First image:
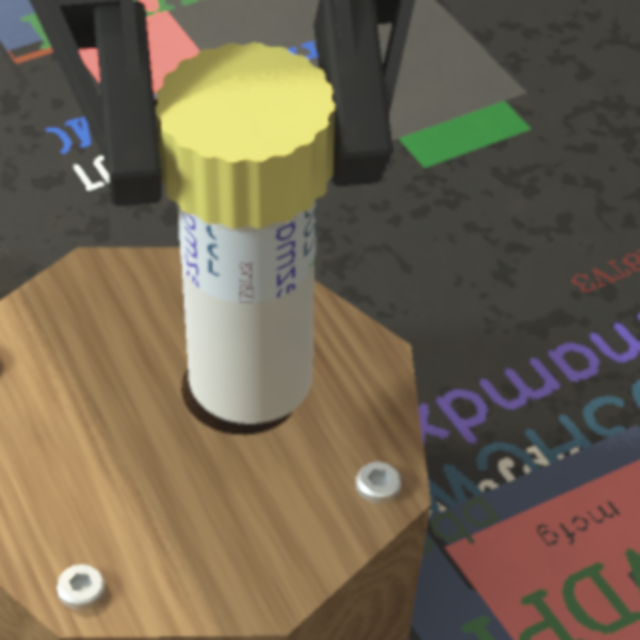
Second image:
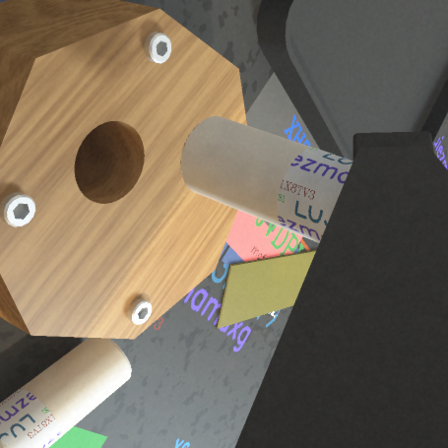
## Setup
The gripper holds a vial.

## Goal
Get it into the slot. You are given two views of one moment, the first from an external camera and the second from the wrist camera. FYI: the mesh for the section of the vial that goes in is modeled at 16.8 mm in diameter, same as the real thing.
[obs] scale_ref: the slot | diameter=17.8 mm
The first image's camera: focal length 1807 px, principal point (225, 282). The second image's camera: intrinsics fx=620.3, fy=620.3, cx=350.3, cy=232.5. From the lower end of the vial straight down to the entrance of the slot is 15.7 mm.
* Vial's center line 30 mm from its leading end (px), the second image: (325, 198)
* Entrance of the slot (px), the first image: (241, 388)
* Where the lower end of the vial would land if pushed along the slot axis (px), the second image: (152, 136)
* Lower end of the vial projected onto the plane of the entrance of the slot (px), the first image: (247, 451)
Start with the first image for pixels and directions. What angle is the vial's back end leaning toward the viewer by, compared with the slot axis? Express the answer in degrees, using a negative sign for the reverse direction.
1
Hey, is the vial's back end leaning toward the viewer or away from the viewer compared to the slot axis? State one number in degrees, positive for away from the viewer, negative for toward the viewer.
-1
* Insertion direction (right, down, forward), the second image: [-0.85, -0.30, 0.43]
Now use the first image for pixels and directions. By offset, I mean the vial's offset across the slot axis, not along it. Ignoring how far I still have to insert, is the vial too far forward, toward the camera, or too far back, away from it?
It's too far forward.
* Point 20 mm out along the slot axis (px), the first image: (245, 294)
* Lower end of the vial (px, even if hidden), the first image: (251, 379)
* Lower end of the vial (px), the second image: (205, 153)
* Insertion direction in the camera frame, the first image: [-0.02, 0.69, 0.72]
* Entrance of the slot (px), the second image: (111, 162)
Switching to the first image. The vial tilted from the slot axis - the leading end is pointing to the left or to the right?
Right
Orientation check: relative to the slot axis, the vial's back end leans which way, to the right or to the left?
Left
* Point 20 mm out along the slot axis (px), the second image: (181, 189)
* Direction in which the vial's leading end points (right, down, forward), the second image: [-0.86, -0.33, 0.39]
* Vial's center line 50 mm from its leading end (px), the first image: (244, 102)
